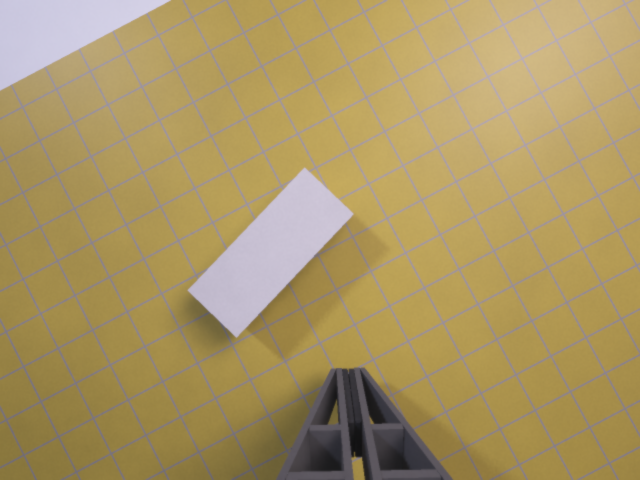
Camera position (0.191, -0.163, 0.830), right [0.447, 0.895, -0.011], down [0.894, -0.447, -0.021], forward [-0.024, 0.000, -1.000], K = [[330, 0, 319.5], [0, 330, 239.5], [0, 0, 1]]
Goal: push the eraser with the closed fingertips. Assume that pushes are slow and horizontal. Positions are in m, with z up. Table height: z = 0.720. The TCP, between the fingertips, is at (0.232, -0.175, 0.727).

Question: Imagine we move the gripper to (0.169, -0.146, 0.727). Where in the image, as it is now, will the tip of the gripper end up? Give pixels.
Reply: (340, 160)

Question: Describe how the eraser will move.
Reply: It slides, and turns counterclockwise by about 25° (seen from above).
